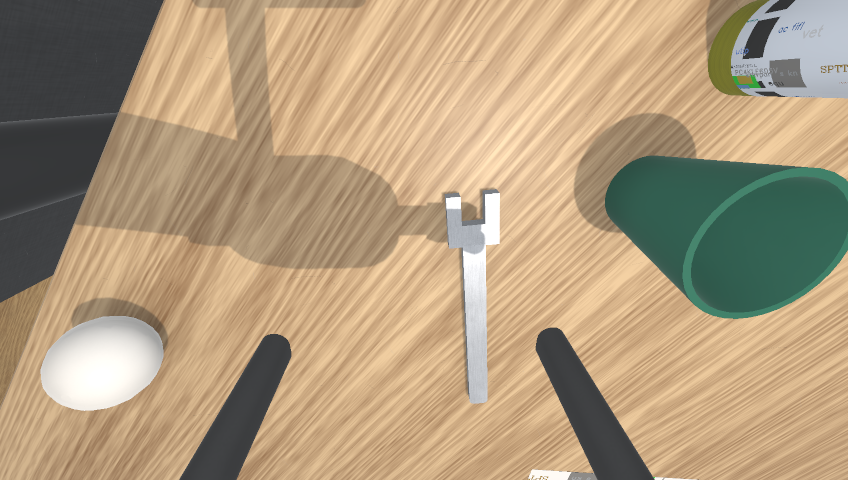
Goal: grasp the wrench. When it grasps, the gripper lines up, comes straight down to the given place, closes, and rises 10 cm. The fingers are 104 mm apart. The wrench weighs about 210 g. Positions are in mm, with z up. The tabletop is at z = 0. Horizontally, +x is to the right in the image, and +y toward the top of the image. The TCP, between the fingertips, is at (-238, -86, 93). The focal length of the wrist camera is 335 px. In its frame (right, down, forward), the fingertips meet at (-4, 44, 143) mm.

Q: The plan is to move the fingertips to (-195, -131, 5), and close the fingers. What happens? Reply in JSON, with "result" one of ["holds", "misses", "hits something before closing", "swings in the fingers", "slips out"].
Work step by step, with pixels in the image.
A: Open fingertips: (401, 307) and (544, 304)
Their height above the table: 5 mm
Way in: clear.
The fingers overlap it by 4 mm from their tips.
Width at the pads: 14 mm
Once gripped, the pads press on it about 5° from head-on.
Weight: about 210 g
Center of mass: (474, 302), 3 mm horizontally from the middle of where it's gripped
The pads can hold that.
Answer: {"result": "holds"}

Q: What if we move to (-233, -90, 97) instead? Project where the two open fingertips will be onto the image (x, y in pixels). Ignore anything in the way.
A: (302, 358) and (548, 351)

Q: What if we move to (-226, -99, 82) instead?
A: (329, 349) and (548, 344)
